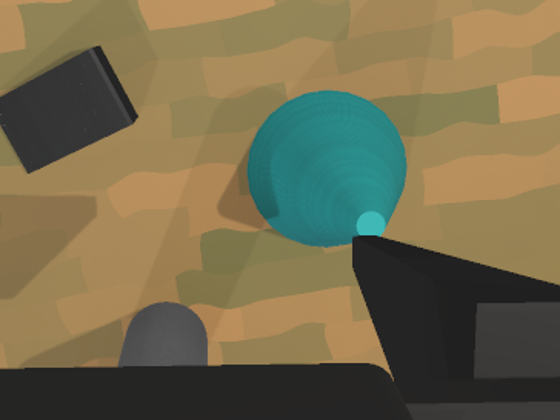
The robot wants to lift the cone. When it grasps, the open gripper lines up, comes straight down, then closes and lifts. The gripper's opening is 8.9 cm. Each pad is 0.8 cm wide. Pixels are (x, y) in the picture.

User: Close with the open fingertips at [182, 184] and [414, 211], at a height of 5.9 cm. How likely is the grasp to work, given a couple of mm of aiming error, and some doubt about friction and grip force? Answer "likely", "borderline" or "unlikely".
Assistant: likely
